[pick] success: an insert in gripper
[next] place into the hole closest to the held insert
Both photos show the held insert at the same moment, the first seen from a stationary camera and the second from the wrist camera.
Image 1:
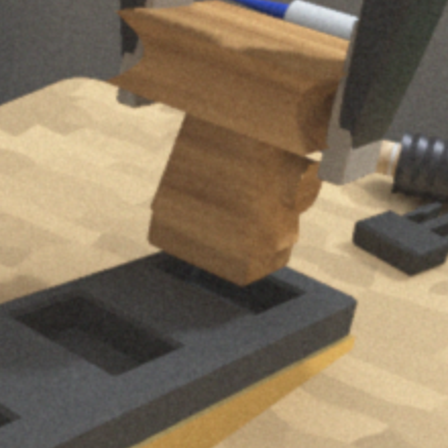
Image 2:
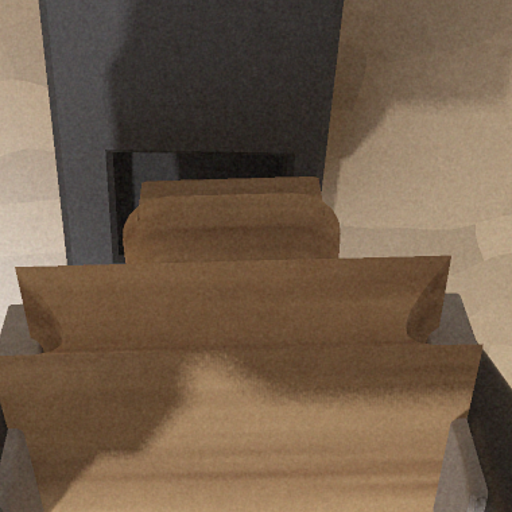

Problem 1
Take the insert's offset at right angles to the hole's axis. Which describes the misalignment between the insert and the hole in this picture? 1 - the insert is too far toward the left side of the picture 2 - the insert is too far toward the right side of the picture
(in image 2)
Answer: 2
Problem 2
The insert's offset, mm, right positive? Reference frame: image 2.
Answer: 5 mm
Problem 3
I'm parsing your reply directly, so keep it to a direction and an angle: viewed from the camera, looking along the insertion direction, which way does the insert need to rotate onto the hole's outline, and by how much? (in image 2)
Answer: clockwise 3°
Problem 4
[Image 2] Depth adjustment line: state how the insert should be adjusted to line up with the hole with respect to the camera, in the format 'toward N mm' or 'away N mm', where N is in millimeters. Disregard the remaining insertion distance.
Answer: toward 1 mm
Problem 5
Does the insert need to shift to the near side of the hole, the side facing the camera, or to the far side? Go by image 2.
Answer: near
